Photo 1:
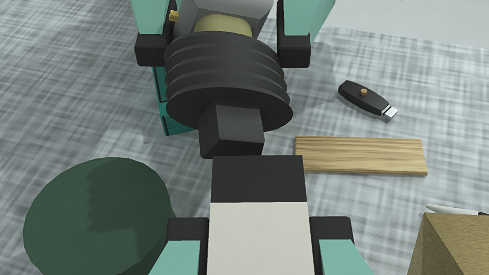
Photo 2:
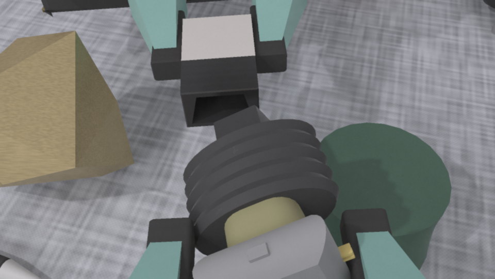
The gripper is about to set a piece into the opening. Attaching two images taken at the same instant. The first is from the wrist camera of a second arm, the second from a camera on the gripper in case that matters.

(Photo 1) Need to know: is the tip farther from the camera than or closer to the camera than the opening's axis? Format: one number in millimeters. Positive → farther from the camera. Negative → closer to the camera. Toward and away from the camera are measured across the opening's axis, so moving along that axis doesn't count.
-0.2
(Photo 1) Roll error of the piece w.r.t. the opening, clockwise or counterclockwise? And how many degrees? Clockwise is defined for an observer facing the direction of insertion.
Counterclockwise, 19.2 degrees
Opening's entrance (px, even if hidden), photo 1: [257, 172]
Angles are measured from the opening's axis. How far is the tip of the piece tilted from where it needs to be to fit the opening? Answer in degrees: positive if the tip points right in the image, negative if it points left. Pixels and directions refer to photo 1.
+6.7°
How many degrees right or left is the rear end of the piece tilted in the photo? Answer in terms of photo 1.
6.7° left.
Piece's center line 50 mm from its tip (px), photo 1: [220, 31]
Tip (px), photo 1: [236, 151]
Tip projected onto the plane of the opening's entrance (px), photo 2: [239, 107]
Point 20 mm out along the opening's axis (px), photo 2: [223, 159]
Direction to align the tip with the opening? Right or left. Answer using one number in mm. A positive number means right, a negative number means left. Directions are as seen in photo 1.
5.8
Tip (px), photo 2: [240, 124]
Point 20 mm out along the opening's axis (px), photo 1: [255, 120]
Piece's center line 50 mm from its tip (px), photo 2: [275, 263]
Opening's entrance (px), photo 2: [221, 109]
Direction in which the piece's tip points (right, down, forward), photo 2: [-0.17, -0.67, 0.72]
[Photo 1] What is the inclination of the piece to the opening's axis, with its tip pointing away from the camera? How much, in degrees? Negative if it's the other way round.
6.7
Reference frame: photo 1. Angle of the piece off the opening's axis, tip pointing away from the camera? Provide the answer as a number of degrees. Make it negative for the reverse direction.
6.7
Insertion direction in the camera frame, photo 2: [-0.06, -0.76, 0.64]
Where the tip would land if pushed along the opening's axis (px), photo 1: [236, 171]
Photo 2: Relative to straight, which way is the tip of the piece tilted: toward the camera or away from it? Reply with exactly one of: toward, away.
away
